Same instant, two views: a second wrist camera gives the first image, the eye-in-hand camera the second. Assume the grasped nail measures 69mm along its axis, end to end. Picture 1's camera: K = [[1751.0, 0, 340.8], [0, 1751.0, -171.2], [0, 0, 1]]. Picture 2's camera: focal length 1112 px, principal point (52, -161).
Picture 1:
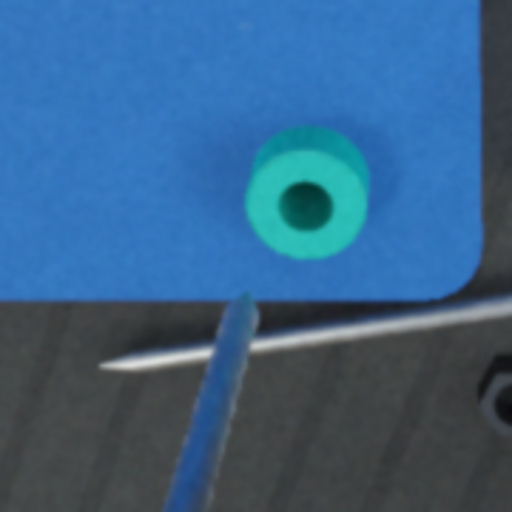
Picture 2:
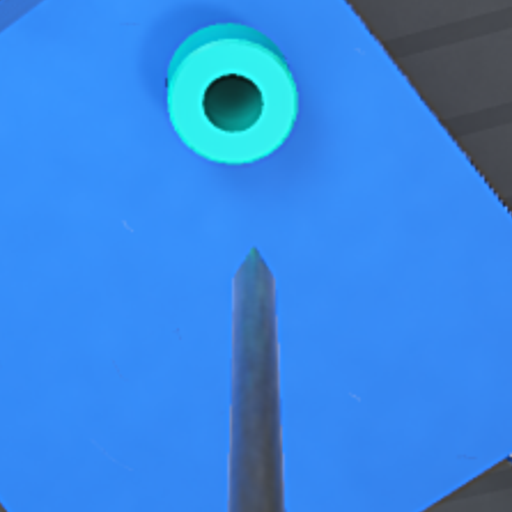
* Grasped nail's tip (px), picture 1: (247, 293)
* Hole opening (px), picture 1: (305, 206)
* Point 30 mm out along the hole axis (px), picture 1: (282, 358)
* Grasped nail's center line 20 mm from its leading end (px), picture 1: (219, 389)
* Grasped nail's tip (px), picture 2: (254, 249)
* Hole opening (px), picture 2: (232, 103)
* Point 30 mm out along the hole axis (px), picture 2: (260, 231)
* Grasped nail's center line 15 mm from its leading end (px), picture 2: (255, 361)
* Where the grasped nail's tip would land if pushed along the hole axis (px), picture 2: (234, 148)
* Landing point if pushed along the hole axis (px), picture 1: (269, 184)
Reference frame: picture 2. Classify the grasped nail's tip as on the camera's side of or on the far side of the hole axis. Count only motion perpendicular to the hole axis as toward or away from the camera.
Far side
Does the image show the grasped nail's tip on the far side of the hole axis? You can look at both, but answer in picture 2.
Yes
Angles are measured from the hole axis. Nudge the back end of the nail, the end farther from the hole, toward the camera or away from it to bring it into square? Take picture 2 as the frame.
Toward the camera
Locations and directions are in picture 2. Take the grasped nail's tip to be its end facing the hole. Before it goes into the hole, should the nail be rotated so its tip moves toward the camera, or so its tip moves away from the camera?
It should be rotated so its tip moves away from the camera.
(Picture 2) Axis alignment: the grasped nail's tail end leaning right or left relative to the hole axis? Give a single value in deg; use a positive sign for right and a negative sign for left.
-6
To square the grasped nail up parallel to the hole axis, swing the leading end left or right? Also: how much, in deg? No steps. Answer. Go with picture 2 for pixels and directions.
6 degrees left
